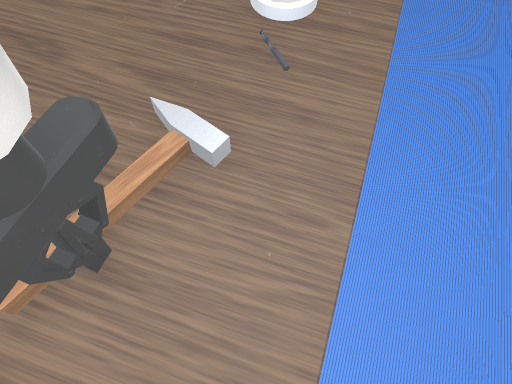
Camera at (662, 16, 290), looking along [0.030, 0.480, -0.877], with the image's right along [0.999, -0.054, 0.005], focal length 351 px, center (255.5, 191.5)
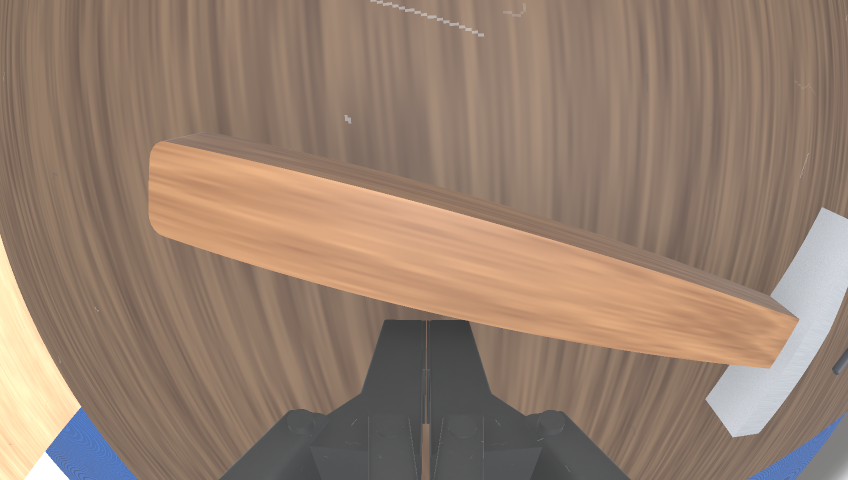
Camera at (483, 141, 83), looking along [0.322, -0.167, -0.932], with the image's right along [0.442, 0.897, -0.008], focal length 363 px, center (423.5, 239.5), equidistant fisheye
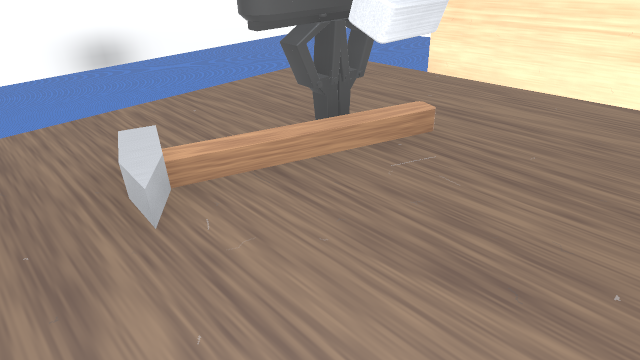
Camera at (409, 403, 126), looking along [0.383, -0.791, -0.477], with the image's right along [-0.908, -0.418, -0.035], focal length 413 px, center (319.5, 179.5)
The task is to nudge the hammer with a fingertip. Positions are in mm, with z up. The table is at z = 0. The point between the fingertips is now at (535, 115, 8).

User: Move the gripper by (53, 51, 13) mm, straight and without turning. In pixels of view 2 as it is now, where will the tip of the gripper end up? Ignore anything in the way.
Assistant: (649, 423)

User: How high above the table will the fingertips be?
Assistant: 22 mm

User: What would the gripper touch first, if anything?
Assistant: Nothing

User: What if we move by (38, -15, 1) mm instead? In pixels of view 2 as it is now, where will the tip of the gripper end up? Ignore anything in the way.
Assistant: (435, 446)

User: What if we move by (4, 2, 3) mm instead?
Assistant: (440, 362)

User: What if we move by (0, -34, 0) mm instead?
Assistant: (321, 384)

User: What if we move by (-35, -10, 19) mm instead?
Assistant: (295, 288)
